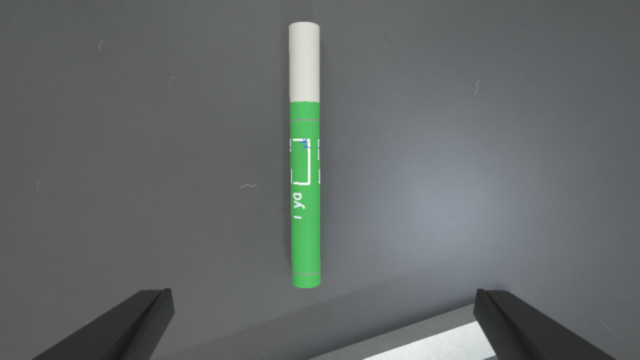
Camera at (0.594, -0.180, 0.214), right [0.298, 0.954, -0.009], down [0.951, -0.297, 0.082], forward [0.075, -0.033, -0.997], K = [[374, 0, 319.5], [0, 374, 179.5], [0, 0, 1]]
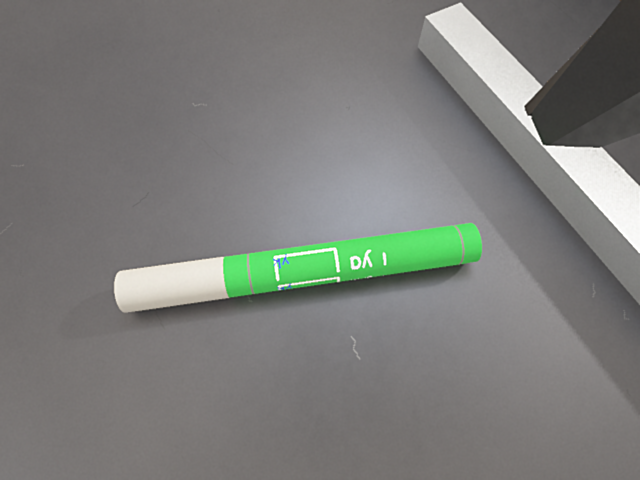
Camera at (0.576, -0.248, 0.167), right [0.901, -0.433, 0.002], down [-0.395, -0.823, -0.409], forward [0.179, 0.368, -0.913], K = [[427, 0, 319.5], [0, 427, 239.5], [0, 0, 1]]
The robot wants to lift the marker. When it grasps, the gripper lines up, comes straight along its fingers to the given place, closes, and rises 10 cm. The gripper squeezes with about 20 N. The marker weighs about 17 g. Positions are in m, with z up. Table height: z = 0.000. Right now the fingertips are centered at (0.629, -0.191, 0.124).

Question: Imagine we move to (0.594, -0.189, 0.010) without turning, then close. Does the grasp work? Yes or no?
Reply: Yes

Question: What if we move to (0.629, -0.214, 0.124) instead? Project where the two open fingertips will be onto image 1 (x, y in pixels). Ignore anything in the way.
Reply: (85, 322) and (383, 323)

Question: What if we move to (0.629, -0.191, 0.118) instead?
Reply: (183, 288) and (466, 289)

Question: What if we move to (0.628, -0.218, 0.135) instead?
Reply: (38, 347) and (374, 348)

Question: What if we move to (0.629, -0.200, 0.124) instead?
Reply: (139, 310) and (439, 310)

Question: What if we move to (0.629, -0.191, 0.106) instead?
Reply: (197, 274) and (449, 274)
